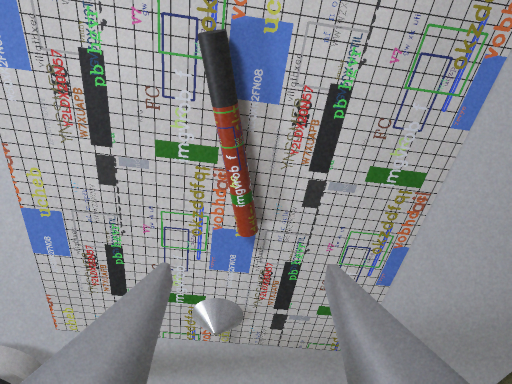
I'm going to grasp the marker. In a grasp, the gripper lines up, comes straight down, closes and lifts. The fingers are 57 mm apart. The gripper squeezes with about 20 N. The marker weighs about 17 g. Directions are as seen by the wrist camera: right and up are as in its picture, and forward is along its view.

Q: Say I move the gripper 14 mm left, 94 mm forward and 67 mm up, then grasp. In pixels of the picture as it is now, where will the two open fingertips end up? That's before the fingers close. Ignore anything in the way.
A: (186, 134) and (273, 135)

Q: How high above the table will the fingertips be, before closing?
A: 5 mm

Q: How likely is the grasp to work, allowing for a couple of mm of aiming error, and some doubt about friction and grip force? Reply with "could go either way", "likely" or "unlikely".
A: likely

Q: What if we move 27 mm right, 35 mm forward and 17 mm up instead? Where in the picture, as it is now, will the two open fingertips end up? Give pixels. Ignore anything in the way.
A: (247, 218) and (365, 219)

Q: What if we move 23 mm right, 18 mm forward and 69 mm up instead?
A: (237, 100) and (371, 103)

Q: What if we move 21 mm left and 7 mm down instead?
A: (114, 292) and (268, 293)

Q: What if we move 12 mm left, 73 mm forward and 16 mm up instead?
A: (182, 216) and (279, 217)
